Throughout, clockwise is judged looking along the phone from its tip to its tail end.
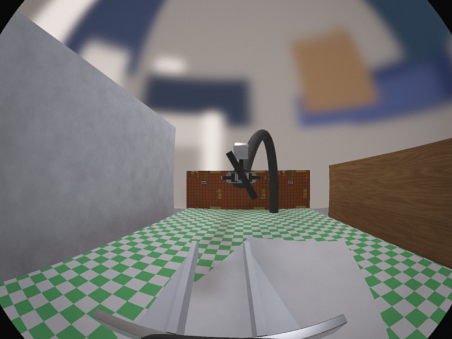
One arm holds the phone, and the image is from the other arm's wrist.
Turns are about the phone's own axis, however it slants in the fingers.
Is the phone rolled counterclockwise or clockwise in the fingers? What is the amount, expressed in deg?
counterclockwise, 30°
